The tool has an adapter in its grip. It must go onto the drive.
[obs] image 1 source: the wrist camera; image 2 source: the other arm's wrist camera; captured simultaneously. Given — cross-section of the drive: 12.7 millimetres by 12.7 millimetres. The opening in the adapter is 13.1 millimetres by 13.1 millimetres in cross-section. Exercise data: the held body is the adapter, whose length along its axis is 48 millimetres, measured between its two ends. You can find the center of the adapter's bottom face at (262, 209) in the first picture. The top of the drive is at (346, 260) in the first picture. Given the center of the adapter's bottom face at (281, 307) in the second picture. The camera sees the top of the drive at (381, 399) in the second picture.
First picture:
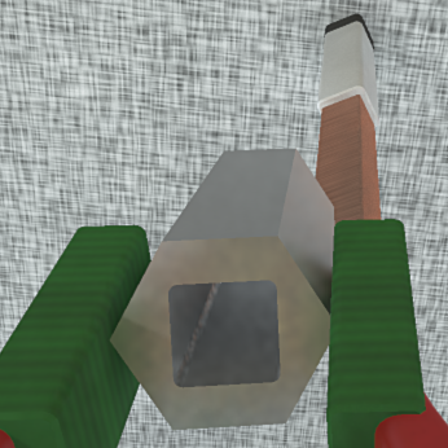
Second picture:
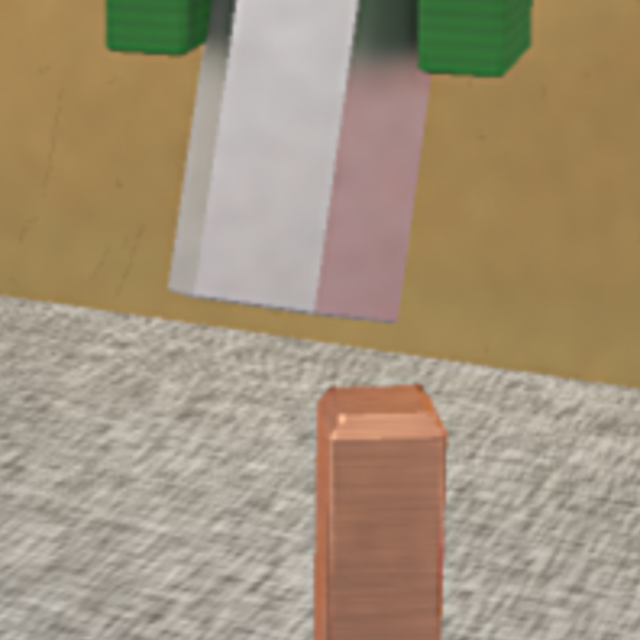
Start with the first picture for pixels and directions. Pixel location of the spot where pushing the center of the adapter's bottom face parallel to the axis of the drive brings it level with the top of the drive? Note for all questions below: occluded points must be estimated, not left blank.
(265, 197)
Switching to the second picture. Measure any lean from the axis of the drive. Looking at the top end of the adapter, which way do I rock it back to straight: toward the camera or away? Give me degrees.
Toward the camera, 16°
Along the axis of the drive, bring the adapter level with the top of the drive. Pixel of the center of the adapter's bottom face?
(280, 339)
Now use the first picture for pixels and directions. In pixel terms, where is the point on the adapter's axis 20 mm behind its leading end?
(251, 248)
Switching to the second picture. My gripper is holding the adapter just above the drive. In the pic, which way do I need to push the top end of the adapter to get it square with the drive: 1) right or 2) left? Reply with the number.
2
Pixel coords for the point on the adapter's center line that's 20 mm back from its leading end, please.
(305, 136)
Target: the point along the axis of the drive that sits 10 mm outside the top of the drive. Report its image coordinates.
(383, 310)
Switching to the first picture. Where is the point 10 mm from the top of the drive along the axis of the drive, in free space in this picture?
(346, 294)
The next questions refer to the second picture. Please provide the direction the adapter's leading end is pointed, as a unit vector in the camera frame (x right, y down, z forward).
[-0.14, 0.99, -0.09]
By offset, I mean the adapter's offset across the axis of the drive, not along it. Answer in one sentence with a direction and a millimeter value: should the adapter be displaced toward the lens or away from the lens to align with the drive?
It should be displaced 19.7 mm toward the lens.
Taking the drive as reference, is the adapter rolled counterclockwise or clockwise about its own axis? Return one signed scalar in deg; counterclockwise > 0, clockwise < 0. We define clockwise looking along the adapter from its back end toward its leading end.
-22
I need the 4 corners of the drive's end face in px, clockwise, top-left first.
(327, 384), (421, 381), (437, 415), (338, 418)
